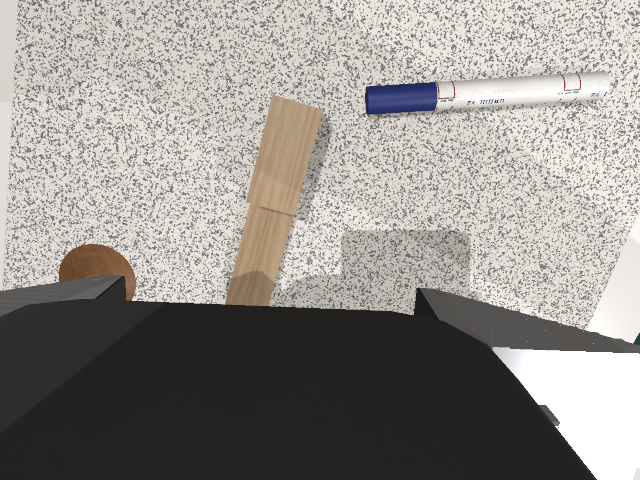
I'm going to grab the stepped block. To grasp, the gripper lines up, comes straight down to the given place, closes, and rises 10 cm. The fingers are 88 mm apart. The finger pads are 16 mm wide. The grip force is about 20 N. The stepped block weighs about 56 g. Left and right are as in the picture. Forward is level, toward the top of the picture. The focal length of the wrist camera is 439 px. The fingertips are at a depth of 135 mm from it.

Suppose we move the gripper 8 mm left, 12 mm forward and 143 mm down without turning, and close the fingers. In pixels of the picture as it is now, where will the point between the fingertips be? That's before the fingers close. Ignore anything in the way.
[279, 192]

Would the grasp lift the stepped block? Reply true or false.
true

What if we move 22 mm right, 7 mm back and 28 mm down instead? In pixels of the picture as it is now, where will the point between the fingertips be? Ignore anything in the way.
[338, 292]

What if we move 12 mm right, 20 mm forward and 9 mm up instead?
[311, 252]
